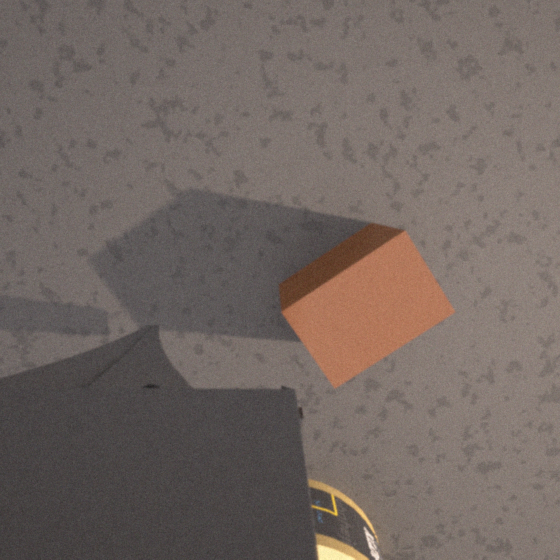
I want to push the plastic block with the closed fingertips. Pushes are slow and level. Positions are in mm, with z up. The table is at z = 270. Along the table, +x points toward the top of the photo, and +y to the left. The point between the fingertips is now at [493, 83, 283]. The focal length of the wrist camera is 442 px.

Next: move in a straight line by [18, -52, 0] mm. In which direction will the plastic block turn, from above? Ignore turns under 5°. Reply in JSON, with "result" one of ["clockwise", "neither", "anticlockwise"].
{"result": "clockwise"}
